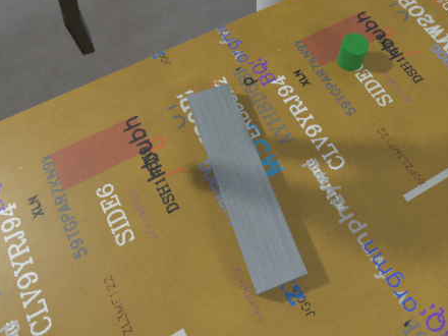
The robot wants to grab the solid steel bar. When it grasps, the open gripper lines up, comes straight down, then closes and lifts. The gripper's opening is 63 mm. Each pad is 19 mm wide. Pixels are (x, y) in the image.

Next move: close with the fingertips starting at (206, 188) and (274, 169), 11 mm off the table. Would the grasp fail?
No
